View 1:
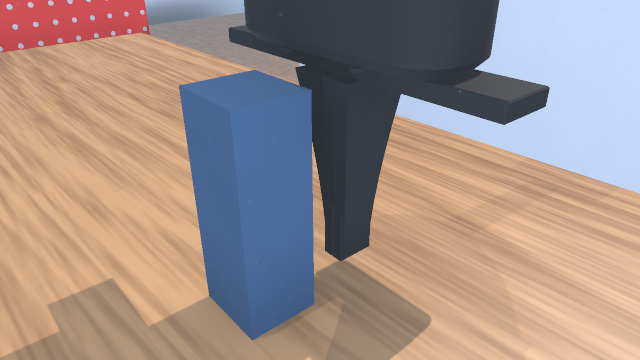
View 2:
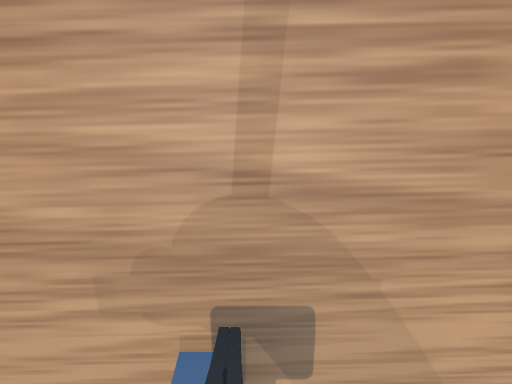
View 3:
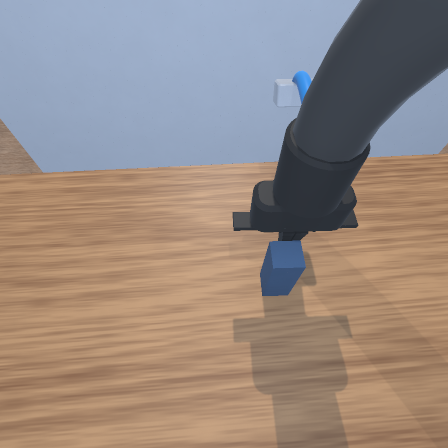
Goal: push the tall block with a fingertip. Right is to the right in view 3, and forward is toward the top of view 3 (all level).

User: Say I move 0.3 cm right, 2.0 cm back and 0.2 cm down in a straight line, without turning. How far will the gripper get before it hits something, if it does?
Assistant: About 0.9 cm
